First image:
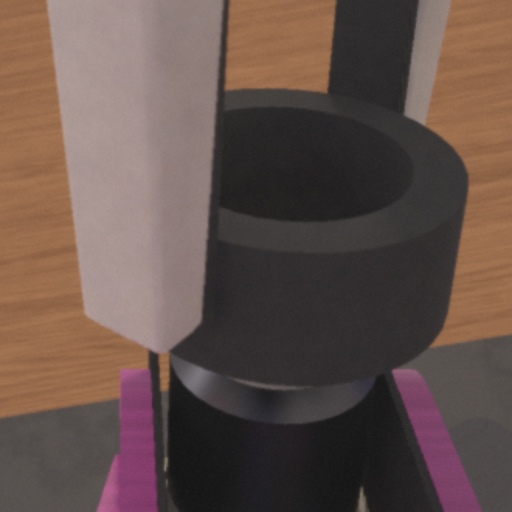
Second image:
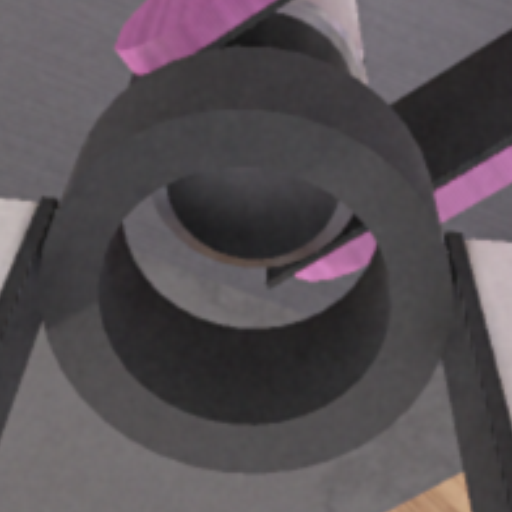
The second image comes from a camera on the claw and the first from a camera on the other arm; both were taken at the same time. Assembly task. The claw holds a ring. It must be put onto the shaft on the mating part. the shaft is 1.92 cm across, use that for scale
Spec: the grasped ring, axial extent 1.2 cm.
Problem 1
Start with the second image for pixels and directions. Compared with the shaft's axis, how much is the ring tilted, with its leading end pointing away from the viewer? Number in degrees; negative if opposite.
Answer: 0
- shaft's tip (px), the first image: (273, 335)
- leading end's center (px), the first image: (277, 281)
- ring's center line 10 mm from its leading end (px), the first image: (285, 183)
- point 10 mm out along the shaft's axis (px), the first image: (280, 244)
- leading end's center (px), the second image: (250, 215)
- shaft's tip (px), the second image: (253, 181)
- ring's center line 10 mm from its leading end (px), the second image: (245, 282)
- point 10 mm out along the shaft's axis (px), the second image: (248, 240)
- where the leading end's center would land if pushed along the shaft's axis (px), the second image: (253, 181)
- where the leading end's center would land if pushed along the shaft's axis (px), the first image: (273, 335)
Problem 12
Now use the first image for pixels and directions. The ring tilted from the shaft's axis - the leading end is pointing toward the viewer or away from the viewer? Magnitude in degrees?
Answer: 0°
